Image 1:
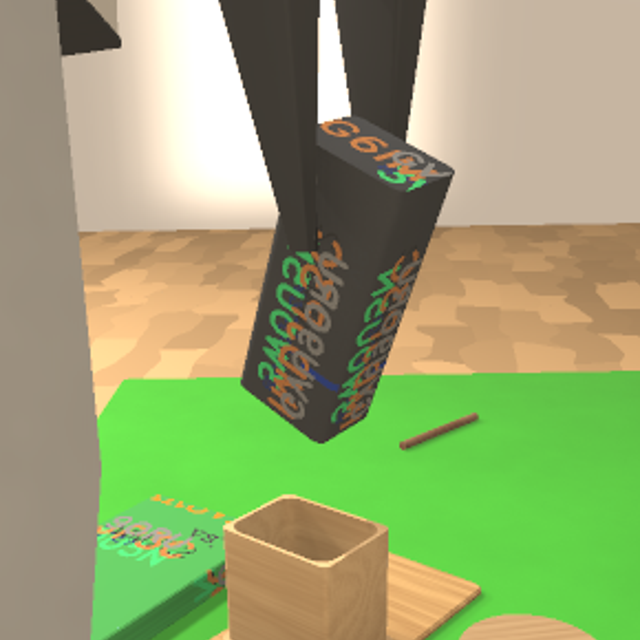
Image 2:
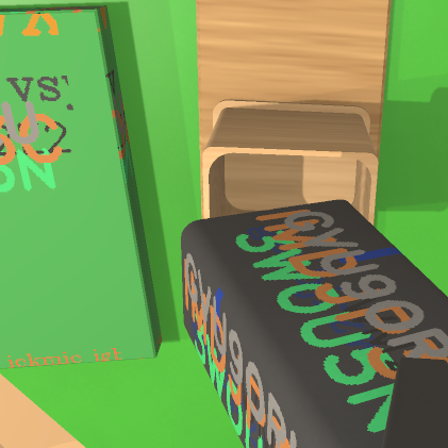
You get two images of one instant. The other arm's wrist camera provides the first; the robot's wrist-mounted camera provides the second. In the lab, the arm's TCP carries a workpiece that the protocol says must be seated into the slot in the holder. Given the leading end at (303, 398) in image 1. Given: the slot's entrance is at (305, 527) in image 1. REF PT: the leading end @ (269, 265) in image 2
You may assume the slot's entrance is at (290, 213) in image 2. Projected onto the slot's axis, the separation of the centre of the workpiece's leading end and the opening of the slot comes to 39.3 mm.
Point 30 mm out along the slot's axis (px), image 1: (303, 435)
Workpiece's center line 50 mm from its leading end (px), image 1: (347, 250)
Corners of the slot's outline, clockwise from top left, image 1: (225, 527), (288, 495), (385, 528), (325, 565)
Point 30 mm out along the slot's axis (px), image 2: (289, 267)
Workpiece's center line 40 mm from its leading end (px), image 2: (371, 403)
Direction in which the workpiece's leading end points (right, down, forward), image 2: [-0.48, -0.47, 0.74]
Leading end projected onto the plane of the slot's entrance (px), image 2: (275, 194)
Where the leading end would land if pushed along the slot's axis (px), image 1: (305, 518)
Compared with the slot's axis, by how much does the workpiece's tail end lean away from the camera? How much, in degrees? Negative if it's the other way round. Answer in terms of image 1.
-20
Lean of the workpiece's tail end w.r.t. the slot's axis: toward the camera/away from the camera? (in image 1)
Toward
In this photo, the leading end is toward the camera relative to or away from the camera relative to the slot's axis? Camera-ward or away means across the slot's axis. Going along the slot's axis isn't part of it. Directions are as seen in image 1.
Away
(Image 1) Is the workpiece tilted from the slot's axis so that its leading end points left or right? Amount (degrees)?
Left, 14°
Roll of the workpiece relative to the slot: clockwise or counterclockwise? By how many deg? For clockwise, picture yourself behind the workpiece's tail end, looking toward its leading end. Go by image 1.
0°
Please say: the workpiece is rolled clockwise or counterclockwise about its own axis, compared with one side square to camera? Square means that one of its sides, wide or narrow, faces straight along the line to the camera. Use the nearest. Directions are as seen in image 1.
Clockwise
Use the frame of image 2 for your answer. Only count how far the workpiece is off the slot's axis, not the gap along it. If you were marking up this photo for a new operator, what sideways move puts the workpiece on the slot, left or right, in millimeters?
Right, 4 mm
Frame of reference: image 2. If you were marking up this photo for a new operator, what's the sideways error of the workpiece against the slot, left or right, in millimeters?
Left, 4 mm
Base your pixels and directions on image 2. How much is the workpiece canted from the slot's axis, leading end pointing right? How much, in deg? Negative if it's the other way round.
-24
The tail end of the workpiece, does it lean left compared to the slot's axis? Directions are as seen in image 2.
No
